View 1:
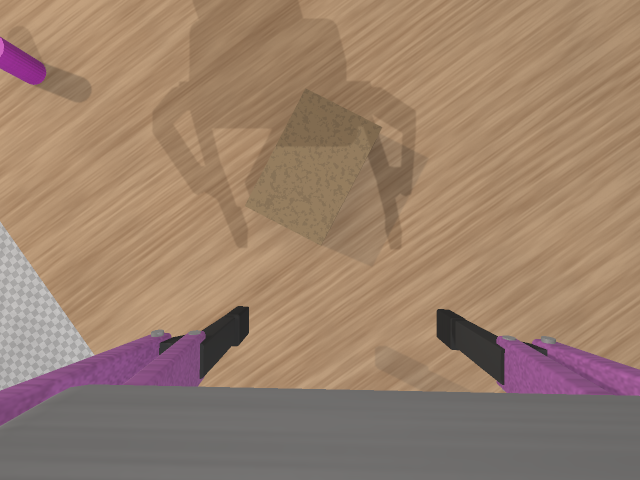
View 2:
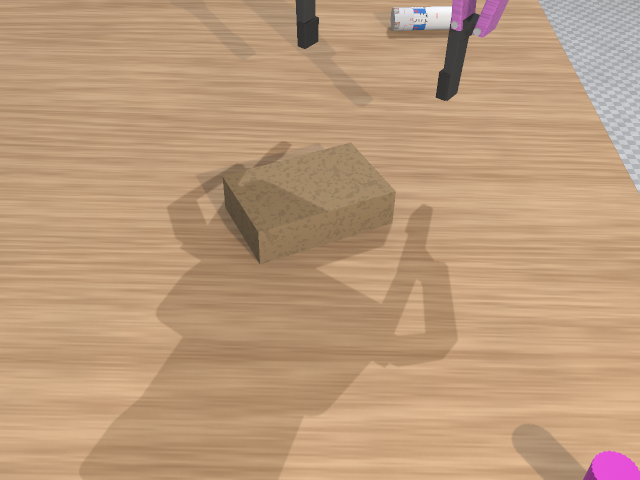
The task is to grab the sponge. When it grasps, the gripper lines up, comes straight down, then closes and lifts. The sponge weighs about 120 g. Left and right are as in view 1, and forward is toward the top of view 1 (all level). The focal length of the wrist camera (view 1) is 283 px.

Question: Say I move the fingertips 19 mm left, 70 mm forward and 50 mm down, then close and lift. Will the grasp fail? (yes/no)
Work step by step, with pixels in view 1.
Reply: Open fingertips: [242, 210] and [385, 211]
Their height above the table: 10 mm
Way in: clear.
The fingers overlap it by 16 mm from their tips.
Width at the pads: 68 mm
Once gripped, the pads press on it about 10° from head-on.
Weight: about 120 g
Center of mass: [314, 171], 33 mm horizontally from the middle of where it's gripped
The pads can hold that.
Answer: no

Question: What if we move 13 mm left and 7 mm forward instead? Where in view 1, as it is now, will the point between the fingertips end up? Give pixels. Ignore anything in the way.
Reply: [319, 310]

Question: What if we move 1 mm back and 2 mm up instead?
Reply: [342, 325]

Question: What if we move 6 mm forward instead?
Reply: [342, 311]

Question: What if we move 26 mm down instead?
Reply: [339, 310]

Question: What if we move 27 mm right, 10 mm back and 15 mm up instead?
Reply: [395, 348]

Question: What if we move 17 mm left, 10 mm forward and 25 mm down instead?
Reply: [314, 295]

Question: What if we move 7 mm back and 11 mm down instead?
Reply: [341, 327]
